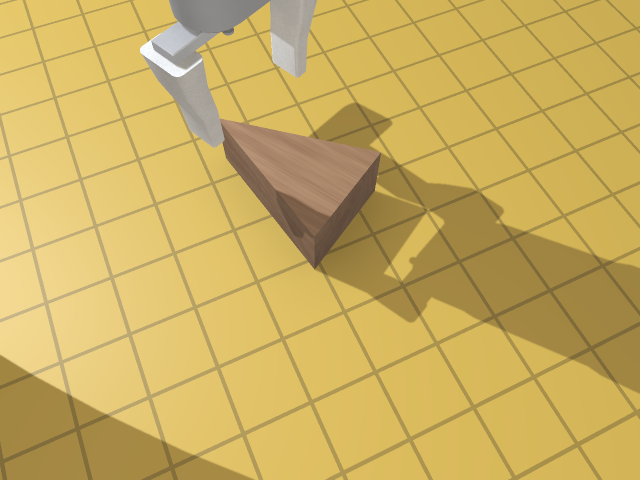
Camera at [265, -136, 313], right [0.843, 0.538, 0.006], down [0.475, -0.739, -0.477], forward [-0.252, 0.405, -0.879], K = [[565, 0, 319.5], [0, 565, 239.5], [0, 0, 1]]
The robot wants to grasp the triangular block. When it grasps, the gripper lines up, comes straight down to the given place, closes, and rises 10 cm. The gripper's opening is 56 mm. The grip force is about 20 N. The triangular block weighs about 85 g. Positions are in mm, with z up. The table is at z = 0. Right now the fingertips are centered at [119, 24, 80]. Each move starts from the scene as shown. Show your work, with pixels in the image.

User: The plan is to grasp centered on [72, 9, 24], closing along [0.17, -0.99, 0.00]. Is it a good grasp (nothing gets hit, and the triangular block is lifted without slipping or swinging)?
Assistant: Open fingertips: [162, 176] and [205, 112]
Their height above the table: 24 mm
Way in: clear.
Between the pads: nothing. They close 9 mm to the side of it.
Answer: No

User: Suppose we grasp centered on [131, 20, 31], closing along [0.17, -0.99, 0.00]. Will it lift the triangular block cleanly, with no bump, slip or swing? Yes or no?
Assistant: Open fingertips: [249, 202] and [288, 133]
Their height above the table: 31 mm
Way in: clear.
The fingers overlap it by 10 mm from their tips.
Width at the pads: 36 mm
Once gripped, the pads press on it about 20° from head-on.
Weight: about 85 g
Center of mass: [303, 186], 22 mm horizontally from the middle of where it's gripped
The pads can hold that.
Answer: Yes
